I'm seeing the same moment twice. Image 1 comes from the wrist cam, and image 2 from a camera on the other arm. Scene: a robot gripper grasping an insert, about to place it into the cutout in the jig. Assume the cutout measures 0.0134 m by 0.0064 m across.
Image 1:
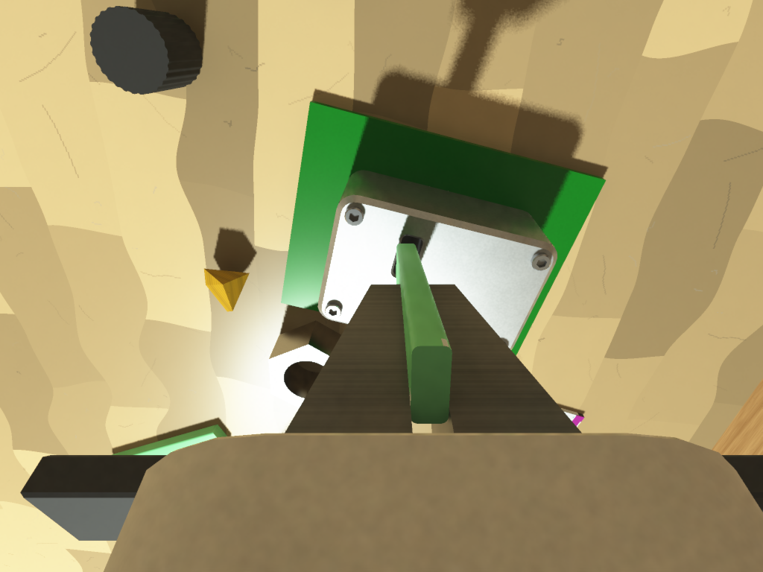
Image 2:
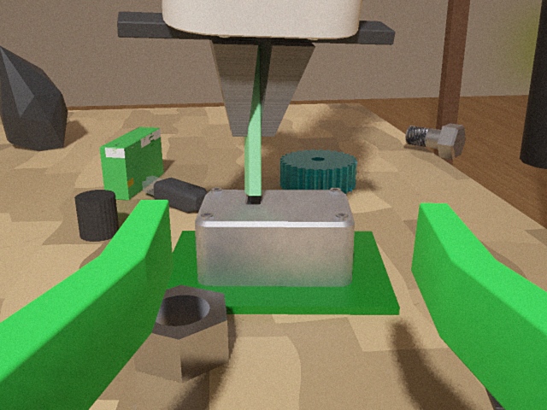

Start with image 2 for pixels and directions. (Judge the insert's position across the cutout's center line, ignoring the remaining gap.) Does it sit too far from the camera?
No.
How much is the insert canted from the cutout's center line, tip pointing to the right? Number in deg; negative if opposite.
-1
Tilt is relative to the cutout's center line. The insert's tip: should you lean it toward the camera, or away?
away
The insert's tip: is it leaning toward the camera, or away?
toward
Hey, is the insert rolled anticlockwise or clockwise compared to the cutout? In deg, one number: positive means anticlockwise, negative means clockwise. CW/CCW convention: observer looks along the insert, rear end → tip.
14
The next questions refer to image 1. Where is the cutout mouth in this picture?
(407, 258)
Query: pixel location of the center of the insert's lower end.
(405, 264)
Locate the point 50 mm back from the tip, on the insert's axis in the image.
(420, 335)
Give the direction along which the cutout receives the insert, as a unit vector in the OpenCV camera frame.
[0.05, -0.49, 0.87]
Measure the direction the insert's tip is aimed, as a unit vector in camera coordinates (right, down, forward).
[0.00, -0.31, 0.95]
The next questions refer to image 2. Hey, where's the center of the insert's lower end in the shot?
(252, 193)
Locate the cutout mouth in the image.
(254, 199)
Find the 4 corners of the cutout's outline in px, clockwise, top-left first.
(248, 194), (261, 194), (260, 204), (246, 204)
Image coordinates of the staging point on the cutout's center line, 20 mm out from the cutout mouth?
(253, 157)
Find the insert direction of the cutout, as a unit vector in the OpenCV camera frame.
[0.01, 0.94, 0.34]
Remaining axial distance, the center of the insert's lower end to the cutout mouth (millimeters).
3 mm
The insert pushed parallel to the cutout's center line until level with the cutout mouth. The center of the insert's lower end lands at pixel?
(253, 199)
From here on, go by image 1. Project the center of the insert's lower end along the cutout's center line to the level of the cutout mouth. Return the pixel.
(405, 260)
